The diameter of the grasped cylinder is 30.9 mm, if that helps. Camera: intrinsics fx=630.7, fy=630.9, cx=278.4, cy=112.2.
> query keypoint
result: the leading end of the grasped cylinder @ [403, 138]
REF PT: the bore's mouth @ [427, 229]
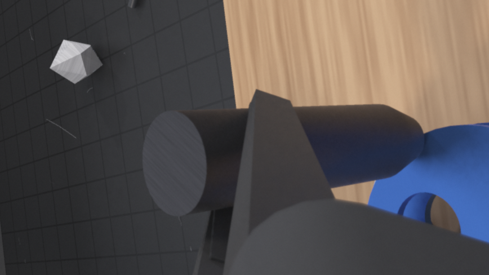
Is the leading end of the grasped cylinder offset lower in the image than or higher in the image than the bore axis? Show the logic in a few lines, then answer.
Tip at [403, 138], bore at [427, 229]
Gap along the axis ≈ 3.9 mm
Pushed straight in, it lands at [408, 138]
Its miss has a component of 93.0 px toward the top of the picture
Scale that way ≈ 2.33 px/mm
Offset = 93.0 / 2.33 = 39.9 mm
=> higher
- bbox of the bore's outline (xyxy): [396, 192, 460, 266]
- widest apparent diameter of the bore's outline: 76 px
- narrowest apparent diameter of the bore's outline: 62 px
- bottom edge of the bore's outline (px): [435, 266]
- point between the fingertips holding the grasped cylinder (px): [248, 150]
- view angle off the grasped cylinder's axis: 33 degrees
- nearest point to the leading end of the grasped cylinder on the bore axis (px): [422, 230]
